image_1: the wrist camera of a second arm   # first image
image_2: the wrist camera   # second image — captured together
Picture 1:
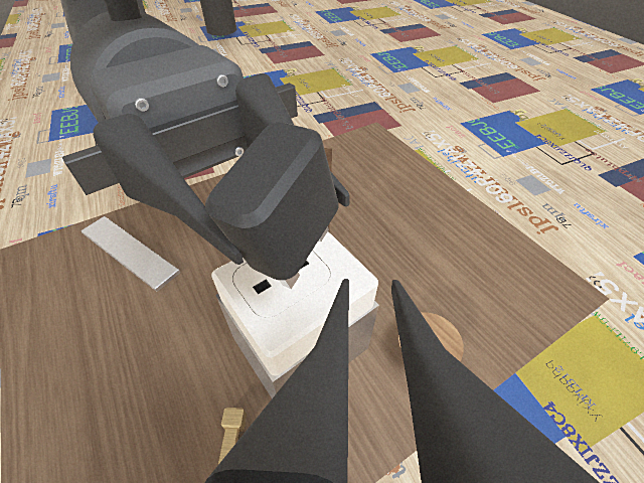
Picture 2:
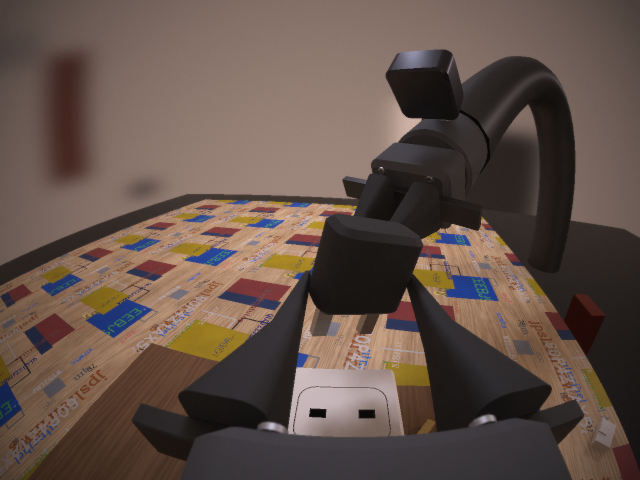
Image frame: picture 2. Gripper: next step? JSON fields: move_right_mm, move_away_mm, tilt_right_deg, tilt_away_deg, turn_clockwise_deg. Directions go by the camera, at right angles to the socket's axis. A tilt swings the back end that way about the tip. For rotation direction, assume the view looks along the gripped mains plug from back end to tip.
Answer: {"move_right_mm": 2.1, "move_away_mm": -19.8, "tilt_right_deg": -14, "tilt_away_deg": 1, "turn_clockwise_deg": 22}

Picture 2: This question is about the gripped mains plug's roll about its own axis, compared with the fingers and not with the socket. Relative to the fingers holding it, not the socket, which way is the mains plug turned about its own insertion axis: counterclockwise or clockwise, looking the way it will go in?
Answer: Counterclockwise

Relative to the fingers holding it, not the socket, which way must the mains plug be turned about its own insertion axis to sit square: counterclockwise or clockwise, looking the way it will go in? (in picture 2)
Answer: Clockwise

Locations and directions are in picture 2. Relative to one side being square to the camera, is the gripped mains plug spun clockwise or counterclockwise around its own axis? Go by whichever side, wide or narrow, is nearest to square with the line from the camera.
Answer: Counterclockwise
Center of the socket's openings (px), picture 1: (281, 274)
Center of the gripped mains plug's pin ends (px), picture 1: (306, 257)
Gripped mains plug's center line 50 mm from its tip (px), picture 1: (262, 164)
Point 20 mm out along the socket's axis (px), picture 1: (278, 248)
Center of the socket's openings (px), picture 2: (342, 413)
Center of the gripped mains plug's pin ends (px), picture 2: (341, 333)
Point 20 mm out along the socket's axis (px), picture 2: (344, 386)
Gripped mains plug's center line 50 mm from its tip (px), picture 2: (378, 226)
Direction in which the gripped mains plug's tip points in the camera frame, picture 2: [-0.24, 0.91, 0.35]
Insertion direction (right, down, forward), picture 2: [0.01, 0.94, 0.33]
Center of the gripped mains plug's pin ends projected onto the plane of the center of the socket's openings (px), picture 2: (339, 382)
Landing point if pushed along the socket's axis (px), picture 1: (308, 301)
